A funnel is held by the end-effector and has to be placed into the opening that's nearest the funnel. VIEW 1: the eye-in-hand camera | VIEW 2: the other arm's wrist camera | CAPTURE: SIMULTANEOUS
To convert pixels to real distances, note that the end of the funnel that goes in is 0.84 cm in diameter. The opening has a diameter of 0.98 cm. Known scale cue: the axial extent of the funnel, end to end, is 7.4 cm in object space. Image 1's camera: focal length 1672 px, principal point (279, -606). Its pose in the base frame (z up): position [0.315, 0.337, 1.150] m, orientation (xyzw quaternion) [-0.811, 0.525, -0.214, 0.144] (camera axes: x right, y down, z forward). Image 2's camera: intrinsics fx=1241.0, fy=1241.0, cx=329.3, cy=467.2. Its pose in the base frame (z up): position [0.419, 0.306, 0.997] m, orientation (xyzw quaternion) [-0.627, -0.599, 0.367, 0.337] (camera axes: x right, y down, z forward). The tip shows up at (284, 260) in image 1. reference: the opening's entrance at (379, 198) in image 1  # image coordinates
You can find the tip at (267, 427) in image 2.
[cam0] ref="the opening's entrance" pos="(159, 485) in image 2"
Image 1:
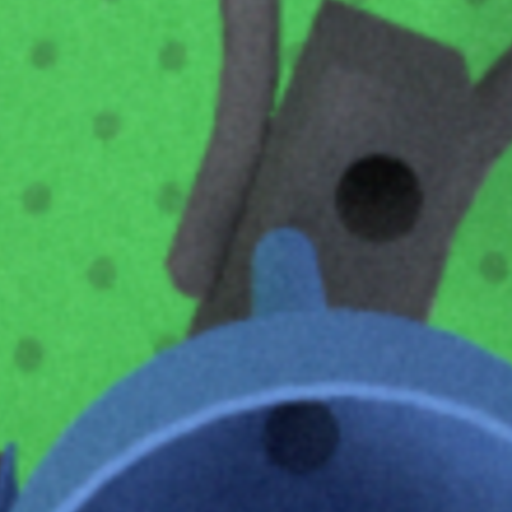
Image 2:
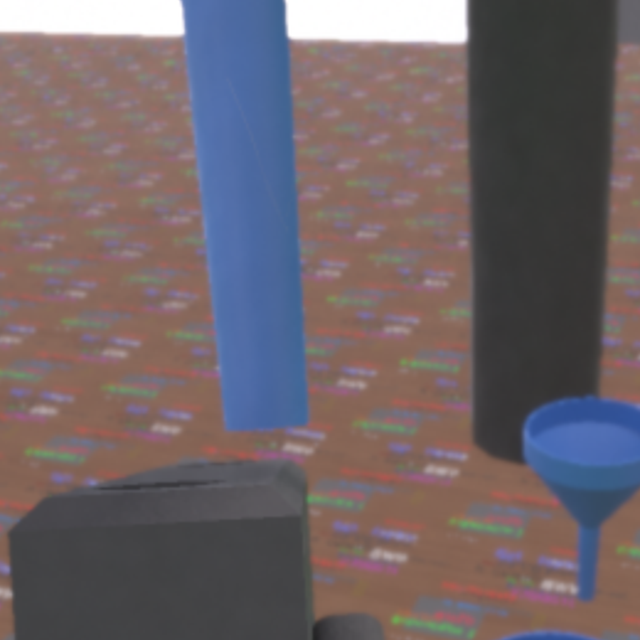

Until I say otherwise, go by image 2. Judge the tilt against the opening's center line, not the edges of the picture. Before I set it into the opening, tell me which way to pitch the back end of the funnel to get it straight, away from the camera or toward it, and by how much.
Away from the camera by 2°

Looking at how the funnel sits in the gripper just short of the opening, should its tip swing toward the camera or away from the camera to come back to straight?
Its tip should swing 2° toward the camera.

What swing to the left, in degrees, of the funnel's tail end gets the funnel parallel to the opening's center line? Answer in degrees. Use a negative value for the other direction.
-1

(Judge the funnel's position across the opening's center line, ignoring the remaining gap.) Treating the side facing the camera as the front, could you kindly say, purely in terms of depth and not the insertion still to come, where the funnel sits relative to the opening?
Behind it

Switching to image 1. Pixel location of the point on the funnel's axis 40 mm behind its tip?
(304, 476)

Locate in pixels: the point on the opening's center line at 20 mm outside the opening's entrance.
(392, 290)

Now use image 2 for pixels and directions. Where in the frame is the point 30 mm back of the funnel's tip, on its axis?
(237, 46)

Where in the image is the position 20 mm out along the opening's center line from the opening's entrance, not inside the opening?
(143, 211)

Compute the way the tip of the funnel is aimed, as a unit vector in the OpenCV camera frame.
[0.08, 0.99, 0.08]

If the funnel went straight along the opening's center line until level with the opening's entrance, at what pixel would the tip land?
(270, 474)

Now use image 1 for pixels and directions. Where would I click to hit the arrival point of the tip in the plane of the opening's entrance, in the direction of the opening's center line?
(284, 243)
